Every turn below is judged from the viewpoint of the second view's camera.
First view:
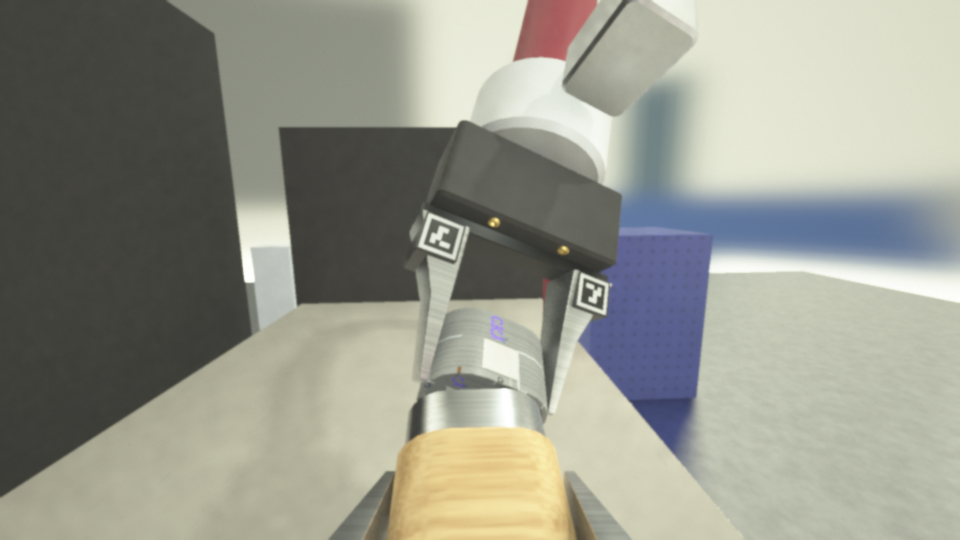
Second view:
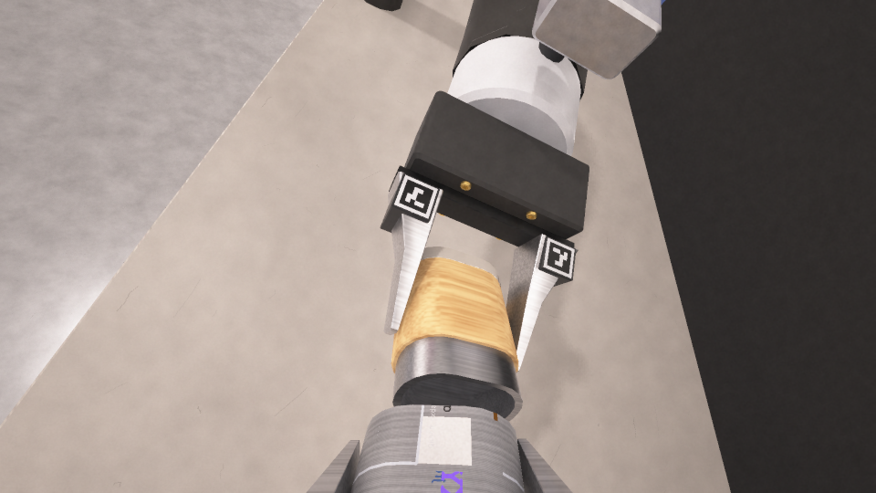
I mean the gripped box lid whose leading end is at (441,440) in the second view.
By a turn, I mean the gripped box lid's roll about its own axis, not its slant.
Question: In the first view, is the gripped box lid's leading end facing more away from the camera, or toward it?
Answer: toward

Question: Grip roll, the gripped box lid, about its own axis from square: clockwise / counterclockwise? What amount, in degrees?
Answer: 3° counterclockwise

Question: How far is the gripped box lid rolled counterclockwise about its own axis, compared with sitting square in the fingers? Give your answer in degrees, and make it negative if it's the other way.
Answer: 3
